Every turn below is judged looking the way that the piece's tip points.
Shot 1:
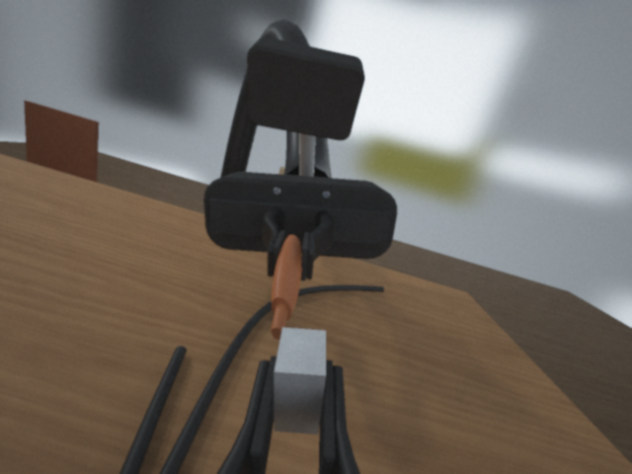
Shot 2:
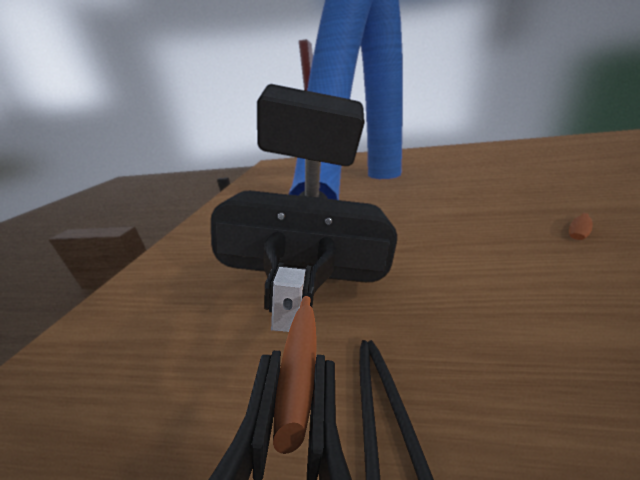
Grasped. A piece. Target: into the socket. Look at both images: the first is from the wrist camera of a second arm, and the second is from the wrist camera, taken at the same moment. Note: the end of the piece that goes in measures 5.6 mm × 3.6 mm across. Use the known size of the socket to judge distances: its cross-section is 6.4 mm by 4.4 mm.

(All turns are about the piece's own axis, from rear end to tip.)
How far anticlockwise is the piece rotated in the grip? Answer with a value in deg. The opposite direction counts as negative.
-17
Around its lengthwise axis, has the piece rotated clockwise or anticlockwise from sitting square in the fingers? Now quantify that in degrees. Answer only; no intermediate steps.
17 deg clockwise
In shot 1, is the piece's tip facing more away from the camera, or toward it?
Toward
